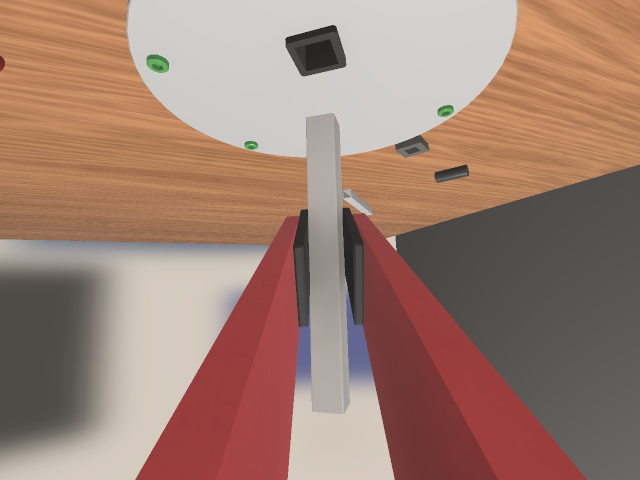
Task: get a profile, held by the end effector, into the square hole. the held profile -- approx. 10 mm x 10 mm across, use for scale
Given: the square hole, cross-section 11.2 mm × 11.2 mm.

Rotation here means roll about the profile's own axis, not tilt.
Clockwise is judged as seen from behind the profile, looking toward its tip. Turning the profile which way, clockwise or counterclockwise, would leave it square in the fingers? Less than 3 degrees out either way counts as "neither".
clockwise
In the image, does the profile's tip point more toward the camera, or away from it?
away
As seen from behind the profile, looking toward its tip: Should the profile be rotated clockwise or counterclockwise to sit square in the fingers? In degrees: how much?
15 degrees clockwise
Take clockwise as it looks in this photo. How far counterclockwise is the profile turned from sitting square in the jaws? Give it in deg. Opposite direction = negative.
15
